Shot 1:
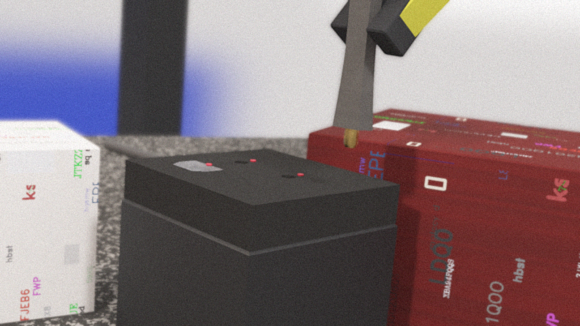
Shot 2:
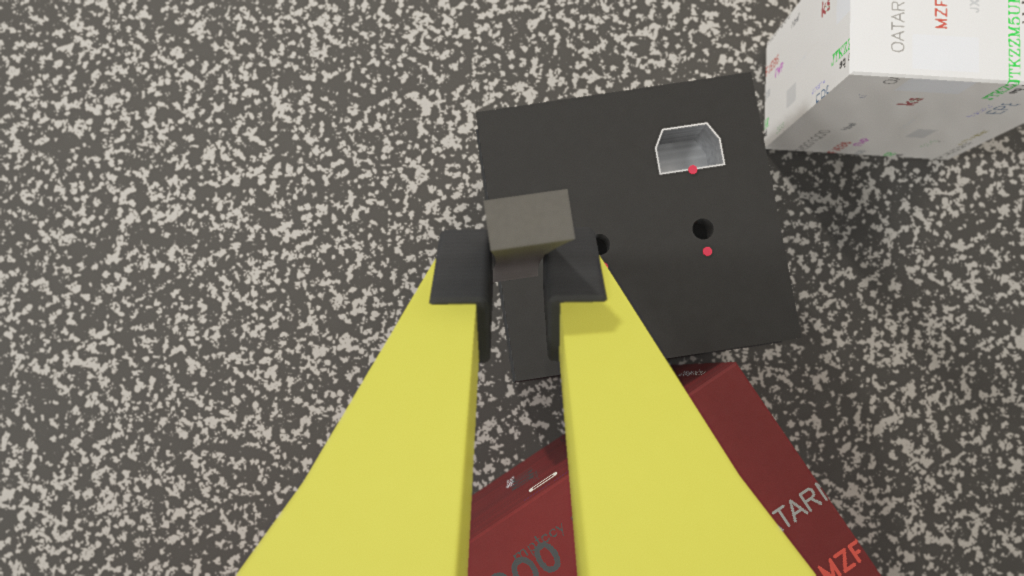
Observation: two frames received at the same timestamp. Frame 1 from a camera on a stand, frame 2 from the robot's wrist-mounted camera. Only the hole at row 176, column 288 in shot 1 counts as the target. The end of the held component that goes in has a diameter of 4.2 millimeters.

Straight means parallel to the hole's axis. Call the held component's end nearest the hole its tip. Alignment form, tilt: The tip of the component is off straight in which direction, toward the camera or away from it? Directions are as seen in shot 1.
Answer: The tip is off straight by 3° toward the camera.
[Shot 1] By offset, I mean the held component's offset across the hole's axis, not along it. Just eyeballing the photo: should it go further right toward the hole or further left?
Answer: It should go further left.
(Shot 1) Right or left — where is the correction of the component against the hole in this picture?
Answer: Left
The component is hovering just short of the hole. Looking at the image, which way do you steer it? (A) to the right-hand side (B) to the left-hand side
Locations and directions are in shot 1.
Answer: B
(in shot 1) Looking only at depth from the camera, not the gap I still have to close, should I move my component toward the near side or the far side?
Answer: Toward the far side.
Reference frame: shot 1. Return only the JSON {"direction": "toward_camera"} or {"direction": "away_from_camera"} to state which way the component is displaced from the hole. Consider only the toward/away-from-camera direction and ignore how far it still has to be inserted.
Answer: {"direction": "toward_camera"}
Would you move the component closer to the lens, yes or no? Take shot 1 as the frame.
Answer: No
